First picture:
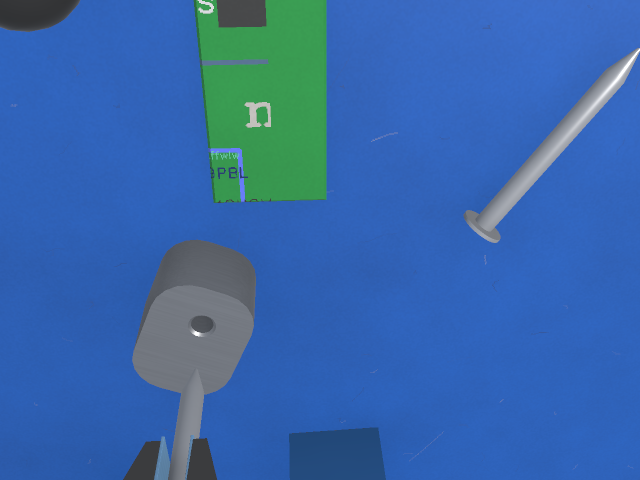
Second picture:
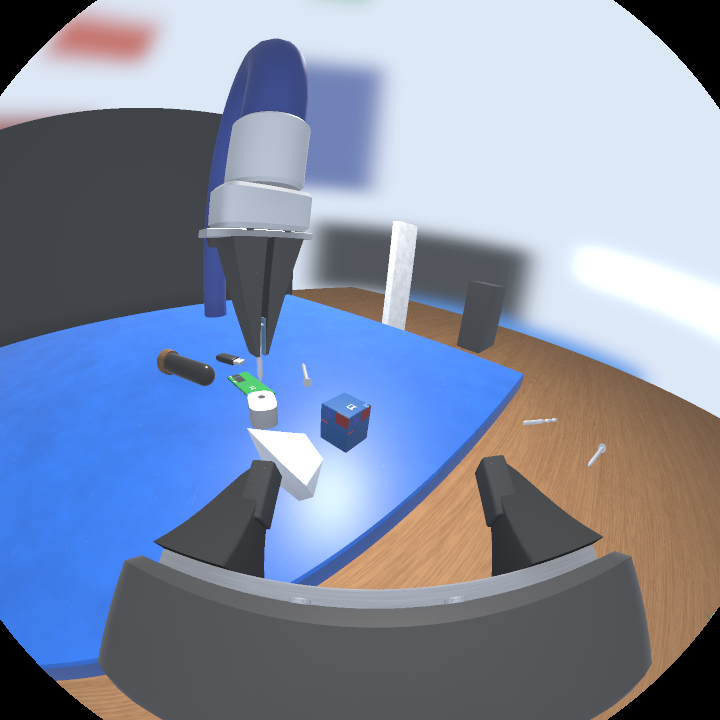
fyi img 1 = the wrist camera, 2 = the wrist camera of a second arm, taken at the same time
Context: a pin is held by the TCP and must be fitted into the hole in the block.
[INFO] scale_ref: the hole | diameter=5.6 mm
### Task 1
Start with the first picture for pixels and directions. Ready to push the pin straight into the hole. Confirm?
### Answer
Yes. It's lined up and straight, so guide it straight in.
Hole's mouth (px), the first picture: [201, 326]
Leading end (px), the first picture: [196, 369]
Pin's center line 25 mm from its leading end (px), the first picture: [184, 455]
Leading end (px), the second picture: [260, 382]
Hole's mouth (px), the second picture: [261, 396]
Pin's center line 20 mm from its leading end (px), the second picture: [259, 362]
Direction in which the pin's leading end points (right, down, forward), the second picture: [-0.09, 0.92, 0.37]
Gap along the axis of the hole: 15.5 mm
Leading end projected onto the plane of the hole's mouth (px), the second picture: [261, 396]
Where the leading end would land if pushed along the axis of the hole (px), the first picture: [202, 326]
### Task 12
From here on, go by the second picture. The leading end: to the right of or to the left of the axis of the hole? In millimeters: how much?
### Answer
Right, 0.1 mm
